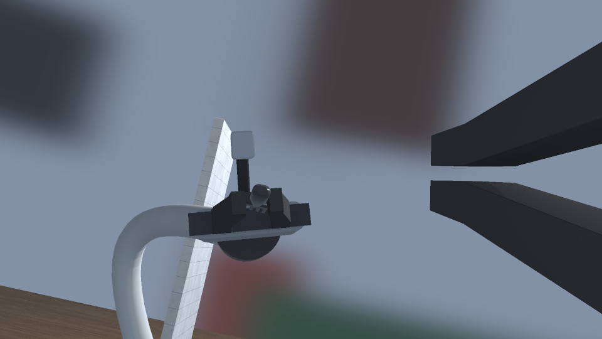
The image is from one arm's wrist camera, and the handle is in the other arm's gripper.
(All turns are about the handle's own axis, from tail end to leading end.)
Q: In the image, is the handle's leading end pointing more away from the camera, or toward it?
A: toward
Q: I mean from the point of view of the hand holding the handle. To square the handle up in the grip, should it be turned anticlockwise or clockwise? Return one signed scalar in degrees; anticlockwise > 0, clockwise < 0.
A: -17
